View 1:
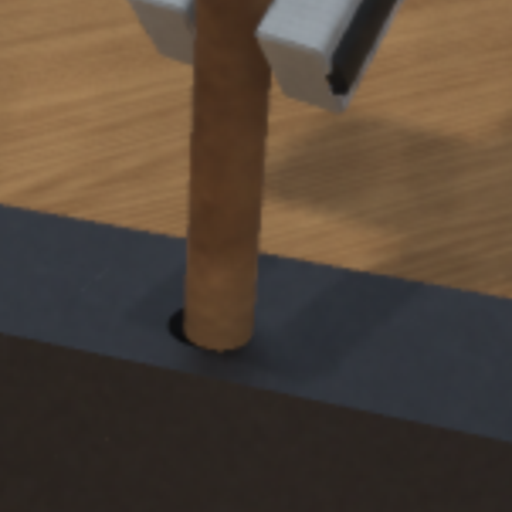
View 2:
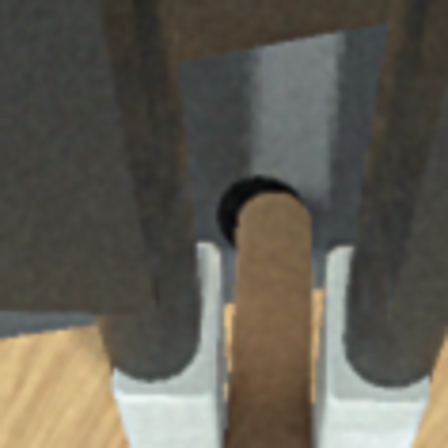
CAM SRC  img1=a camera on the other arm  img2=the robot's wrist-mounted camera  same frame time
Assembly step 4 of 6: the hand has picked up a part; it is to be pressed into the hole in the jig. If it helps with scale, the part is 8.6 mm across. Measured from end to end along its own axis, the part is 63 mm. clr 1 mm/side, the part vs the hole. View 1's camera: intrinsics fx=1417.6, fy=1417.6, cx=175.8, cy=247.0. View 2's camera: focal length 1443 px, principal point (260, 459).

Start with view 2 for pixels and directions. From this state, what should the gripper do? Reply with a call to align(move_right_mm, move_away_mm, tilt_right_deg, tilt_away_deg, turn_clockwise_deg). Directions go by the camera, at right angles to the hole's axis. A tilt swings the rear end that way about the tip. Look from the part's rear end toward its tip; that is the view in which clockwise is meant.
align(-1.7, -0.5, -4, -3, 0)
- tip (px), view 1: (218, 328)
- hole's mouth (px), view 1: (210, 325)
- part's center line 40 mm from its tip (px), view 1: (234, 34)
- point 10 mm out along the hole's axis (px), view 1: (212, 255)
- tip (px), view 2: (275, 225)
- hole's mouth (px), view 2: (261, 217)
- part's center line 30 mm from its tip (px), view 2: (270, 377)
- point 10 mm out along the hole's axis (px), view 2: (254, 257)
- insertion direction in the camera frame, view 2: [0.08, -0.58, 0.81]
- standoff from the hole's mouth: 0.5 mm
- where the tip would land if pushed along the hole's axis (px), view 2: (275, 223)
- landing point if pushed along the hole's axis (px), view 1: (218, 331)
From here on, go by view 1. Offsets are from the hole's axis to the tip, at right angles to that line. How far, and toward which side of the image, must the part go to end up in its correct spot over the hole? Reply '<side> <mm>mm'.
left 1.1mm
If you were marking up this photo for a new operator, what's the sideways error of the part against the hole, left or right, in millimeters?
Right, 1.1 mm
